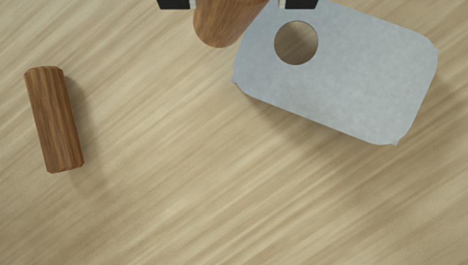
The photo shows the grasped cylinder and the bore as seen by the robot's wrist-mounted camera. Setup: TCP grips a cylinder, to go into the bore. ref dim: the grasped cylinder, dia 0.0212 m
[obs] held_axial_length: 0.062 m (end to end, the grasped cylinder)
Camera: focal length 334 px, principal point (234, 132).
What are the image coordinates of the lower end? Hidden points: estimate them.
(218, 23)
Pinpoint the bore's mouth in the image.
(296, 42)
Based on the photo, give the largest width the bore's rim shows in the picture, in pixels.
45 px
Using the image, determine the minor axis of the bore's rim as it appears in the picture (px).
43 px
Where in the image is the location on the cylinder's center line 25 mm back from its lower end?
(225, 5)
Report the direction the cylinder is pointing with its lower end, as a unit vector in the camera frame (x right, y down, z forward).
[-0.15, -0.07, 0.99]
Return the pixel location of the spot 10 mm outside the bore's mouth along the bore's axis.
(297, 38)
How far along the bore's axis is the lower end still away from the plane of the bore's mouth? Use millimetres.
Can't tell exactly from nearly end-on: probably 24 to 43 mm. A look from the side would help.
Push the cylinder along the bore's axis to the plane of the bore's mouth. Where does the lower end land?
(228, 39)
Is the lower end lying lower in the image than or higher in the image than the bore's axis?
Higher
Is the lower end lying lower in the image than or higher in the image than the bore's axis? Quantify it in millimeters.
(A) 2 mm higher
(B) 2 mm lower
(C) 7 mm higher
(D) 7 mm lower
A
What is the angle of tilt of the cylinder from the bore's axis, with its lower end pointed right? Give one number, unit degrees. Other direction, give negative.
-16
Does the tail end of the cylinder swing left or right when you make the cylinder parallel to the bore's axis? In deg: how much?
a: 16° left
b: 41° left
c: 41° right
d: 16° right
a
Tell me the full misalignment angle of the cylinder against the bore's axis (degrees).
16°
